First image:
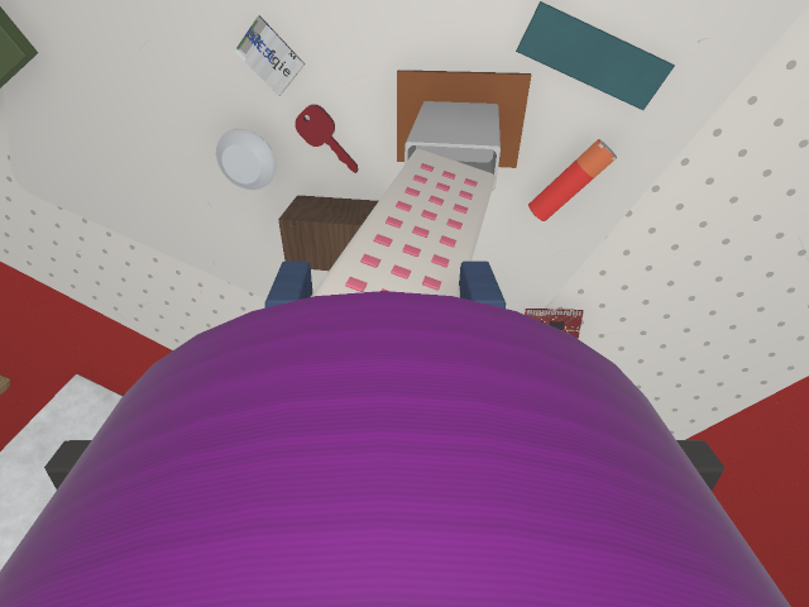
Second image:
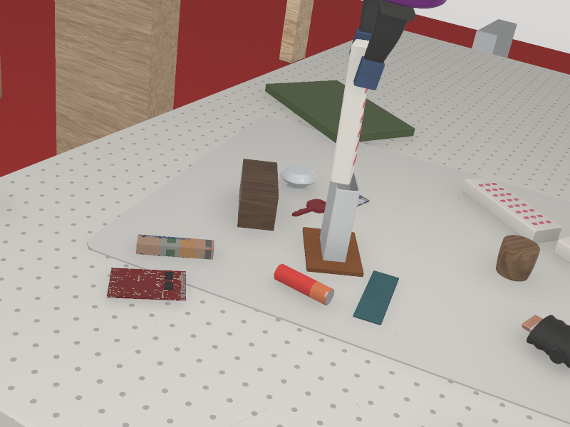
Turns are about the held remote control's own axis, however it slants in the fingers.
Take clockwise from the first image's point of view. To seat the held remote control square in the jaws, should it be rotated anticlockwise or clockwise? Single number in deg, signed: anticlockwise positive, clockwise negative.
13

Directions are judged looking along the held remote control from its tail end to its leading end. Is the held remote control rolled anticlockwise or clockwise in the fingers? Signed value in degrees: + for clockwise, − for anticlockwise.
13

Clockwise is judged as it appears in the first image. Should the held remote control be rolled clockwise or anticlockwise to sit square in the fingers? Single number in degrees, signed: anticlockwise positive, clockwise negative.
13

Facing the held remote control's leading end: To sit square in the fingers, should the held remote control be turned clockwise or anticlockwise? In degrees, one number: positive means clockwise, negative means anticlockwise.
13
